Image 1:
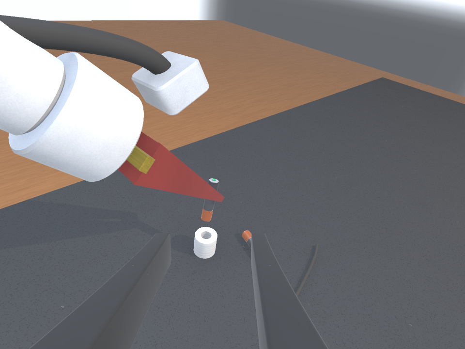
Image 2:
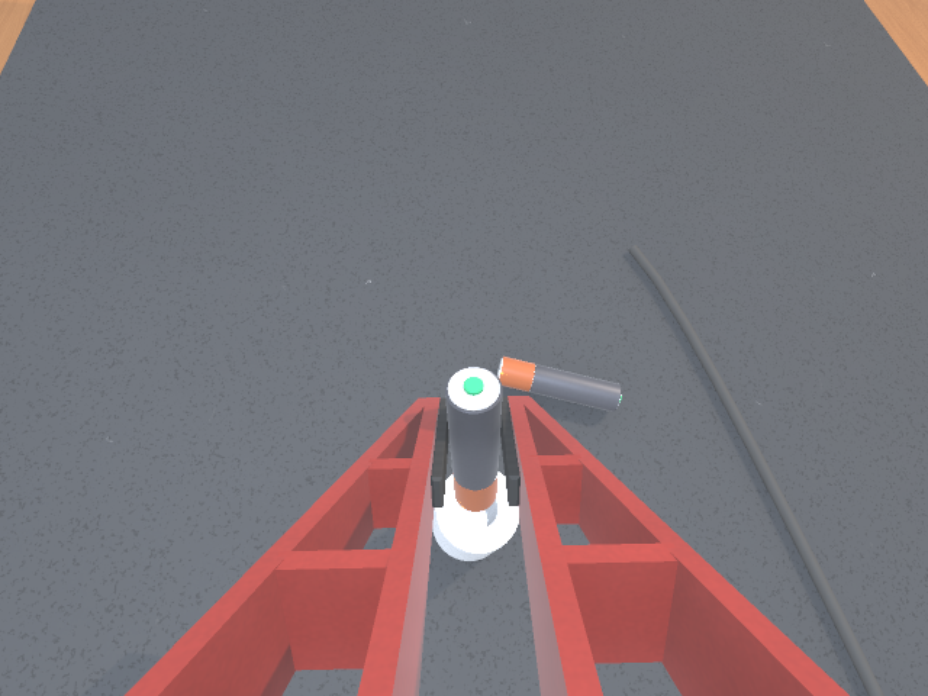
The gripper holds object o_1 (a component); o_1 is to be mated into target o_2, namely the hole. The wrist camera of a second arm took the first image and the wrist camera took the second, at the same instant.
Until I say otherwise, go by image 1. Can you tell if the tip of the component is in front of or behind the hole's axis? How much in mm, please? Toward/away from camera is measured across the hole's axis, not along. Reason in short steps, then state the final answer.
Image 1: bottom at (205, 219), hole at (206, 234)
Image 2: bottom at (475, 491), hole at (478, 507)
Let g be the gap along the axis, d the offset away from image 1's camera, and s the offset to the right in image 1
s ≈ -2.1 mm
In image 1 it looks 15.9 mm out along the axis: 0.68 g + 0.73 d = 15.9
In image 2 it looks -2.8 mm across the axis (right is positive): -1.0 d + 0.08 s = -2.8
Solving: g = 20.6 mm, d = 2.6 mm
Answer: 2.6 mm behind
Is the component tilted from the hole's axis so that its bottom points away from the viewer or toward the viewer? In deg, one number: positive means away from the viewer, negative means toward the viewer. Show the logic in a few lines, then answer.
If it were straight, the component would be seen about 46° from end-on
It's seen about 60° from end-on
Its upper end leans 60 - 46 = 14° away from the viewer, so its bottom points toward the viewer
Answer: -14
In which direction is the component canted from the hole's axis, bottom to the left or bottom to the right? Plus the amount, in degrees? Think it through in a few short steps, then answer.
Bottom at (205, 219)
30 mm back along its center line: (211, 193)
If it were straight, that would be at (208, 196)
The difference has a component of 2.5 px to the right
At about 1.02 px/mm, that's 2.5 / 1.02 = 2.5 mm
Its upper end leans asin(2.5 / 30) = 5° that way, so its bottom points to the left
Answer: 5 degrees left
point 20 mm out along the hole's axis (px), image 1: (207, 221)
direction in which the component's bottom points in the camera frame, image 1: [-0.22, 0.91, 0.35]
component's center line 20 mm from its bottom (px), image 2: (475, 452)
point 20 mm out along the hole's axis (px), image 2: (488, 493)
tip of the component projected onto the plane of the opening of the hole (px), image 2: (466, 507)
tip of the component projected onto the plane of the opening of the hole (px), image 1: (204, 232)
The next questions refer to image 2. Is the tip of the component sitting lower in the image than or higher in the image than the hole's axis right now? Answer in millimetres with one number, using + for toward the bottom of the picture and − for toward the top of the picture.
-0.1
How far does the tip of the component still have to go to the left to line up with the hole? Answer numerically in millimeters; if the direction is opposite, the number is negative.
-3.3
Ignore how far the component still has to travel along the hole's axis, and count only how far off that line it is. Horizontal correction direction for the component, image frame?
right
